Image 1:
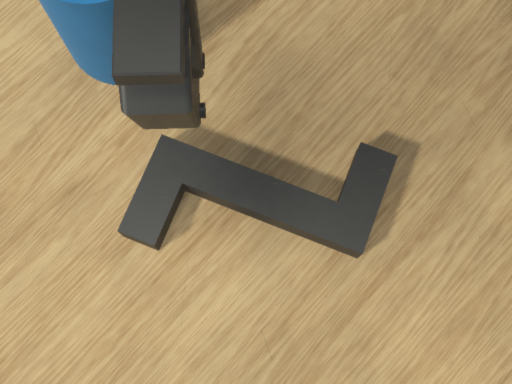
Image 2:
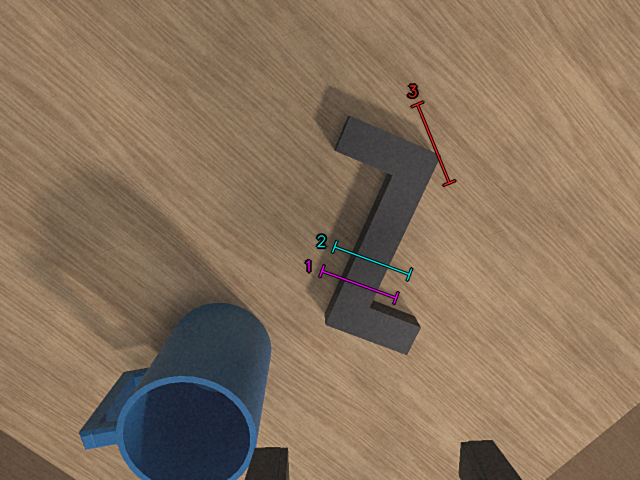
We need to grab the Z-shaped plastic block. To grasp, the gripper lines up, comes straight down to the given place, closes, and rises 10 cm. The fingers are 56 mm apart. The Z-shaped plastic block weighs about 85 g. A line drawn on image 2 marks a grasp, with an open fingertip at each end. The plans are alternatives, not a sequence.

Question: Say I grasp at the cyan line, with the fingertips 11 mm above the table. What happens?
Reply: It's held firmly, and lifts cleanly.

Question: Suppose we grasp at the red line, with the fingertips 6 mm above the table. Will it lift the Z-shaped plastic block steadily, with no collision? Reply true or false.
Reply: false
